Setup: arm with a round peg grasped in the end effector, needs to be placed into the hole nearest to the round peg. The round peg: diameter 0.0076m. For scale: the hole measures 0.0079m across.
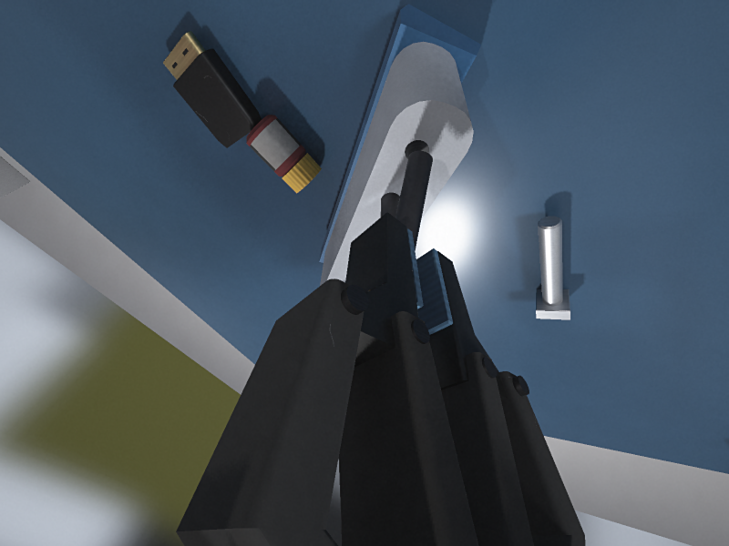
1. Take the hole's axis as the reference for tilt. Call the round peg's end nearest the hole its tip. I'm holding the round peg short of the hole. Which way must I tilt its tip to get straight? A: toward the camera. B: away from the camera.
B

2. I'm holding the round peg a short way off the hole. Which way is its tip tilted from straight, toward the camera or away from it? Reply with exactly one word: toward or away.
toward

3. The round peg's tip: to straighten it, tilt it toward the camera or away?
Away, by 17°.

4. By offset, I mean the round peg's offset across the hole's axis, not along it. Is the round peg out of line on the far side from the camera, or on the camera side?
On the camera side, 0.8 mm.

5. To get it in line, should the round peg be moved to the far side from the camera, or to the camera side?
To the far side from the camera, 0.8 mm.

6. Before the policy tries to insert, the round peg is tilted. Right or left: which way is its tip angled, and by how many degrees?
Right, 14 degrees

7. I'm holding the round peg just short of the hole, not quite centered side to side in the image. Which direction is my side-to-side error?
Rightward.

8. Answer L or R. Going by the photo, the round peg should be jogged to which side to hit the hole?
L
